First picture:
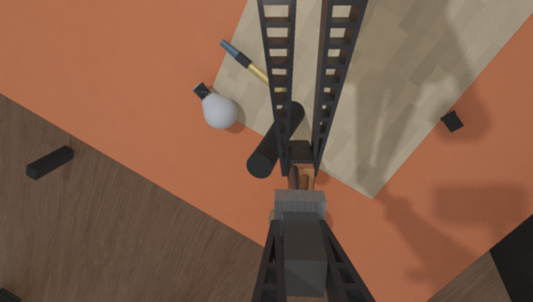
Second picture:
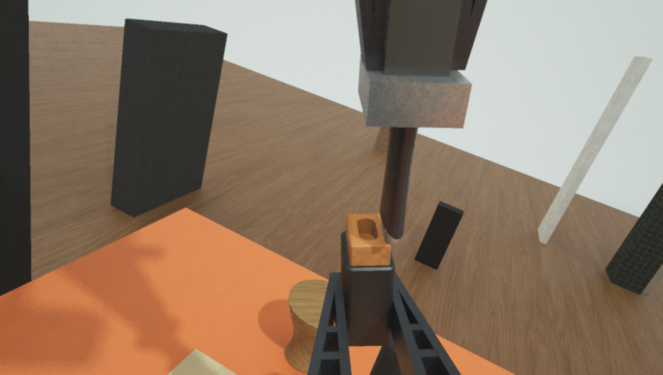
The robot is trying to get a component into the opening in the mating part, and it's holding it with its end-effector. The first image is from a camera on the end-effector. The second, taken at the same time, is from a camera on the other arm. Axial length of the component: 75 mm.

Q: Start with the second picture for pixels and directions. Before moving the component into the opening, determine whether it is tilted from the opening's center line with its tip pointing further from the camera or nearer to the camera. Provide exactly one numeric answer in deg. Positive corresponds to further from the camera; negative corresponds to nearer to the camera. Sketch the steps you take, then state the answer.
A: Tip at [389, 233]
50 mm back along its center line: [412, 46]
If it were straight, that would be at [401, 43]
The difference has a component of 2.1 px nearer to the camera
At about 0.57 px/mm, that's 2.1 / 0.57 = 3.7 mm
Its tail end leans asin(3.7 / 50) = 4° that way, so its tip points further from the camera
Answer: +4
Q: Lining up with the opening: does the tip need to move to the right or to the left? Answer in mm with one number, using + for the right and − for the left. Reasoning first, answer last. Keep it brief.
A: Tip at [389, 233], opening at [367, 228]
Gap along the axis ≈ 0.6 mm
Pushed straight in, it lands at [389, 235]
Its miss has a component of 22.4 px to the right
Scale that way ≈ 3.59 px/mm
Offset = 22.4 / 3.59 = 6.2 mm
Answer: -6.2
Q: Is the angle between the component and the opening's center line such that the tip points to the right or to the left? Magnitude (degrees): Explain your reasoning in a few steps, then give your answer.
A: Tip at [389, 233]
50 mm back along its center line: [412, 46]
If it were straight, that would be at [401, 43]
The difference has a component of 10.5 px to the right
At about 4.58 px/mm, that's 10.5 / 4.58 = 2.3 mm
Its tail end leans asin(2.3 / 50) = 3° that way, so its tip points to the left
Answer: Left, 3°
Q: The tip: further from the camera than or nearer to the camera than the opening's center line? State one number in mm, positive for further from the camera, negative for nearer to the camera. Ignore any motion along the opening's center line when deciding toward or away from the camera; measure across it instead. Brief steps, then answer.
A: The second picture: tip at [389, 233], opening at [367, 228]
The first picture: tip at [293, 178], opening at [303, 184]
Let g be the gap along the axis, d the offset away from the second picture's camera, and s the offset to the right in the second picture
s ≈ 6.2 mm
In the second picture it looks -1.1 mm out along the axis: 0.86 g + 0.51 d - 0.02 s = -1.1
In the first picture it looks -4.0 mm out along the axis: 0.53 g + 0.79 d - 0.32 s = -4.0
Solving: g = 0.6 mm, d = -3.0 mm
Answer: -3.0
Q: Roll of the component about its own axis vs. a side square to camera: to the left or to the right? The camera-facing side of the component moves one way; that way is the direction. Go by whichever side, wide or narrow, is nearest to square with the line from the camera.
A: Right
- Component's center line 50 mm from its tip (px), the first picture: [299, 234]
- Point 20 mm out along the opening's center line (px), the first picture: [307, 205]
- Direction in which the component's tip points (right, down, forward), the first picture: [0.04, -0.36, 0.93]
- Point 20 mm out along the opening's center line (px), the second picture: [369, 163]
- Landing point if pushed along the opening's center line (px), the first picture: [293, 177]
